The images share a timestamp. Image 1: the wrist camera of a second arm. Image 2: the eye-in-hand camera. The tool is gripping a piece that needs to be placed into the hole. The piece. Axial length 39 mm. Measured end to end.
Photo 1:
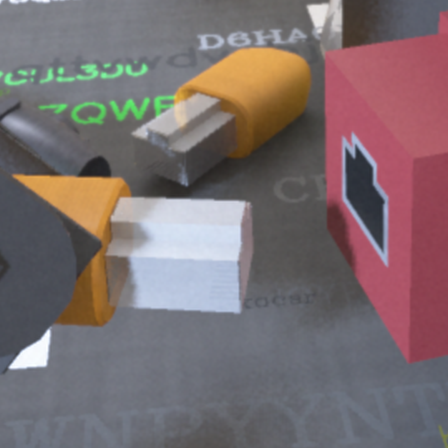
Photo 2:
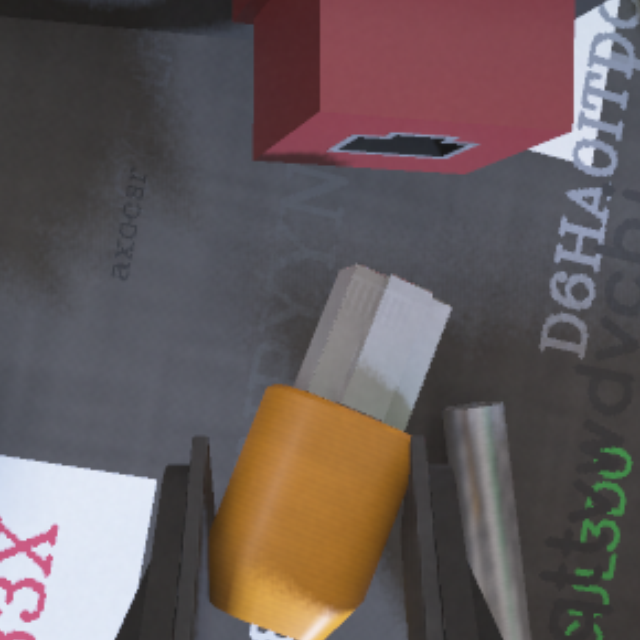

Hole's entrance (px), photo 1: (364, 198)
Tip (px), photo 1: (247, 255)
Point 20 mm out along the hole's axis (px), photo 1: (195, 229)
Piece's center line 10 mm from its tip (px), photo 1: (160, 252)
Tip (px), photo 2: (395, 286)
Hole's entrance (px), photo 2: (401, 147)
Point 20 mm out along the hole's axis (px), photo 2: (399, 335)
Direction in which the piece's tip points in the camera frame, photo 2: [0.37, -0.93, 0.08]
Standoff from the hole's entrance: 1.45 cm
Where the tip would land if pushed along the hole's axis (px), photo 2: (397, 154)
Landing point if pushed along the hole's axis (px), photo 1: (367, 232)
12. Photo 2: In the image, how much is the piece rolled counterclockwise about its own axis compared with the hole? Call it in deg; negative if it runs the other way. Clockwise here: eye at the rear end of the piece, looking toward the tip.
2
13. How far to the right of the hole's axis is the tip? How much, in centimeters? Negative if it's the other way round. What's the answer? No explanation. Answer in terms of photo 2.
-0.05
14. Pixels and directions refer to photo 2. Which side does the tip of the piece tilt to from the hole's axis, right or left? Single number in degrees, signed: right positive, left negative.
20
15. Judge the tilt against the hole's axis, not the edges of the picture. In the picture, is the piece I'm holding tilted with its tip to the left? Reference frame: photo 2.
No
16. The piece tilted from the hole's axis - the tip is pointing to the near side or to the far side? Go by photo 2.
Far side
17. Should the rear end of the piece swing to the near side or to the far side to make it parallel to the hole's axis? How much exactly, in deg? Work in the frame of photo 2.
Far side, 8°
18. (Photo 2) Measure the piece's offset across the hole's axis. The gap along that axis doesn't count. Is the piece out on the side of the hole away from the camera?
Yes
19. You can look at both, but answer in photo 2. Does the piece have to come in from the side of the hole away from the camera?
Yes
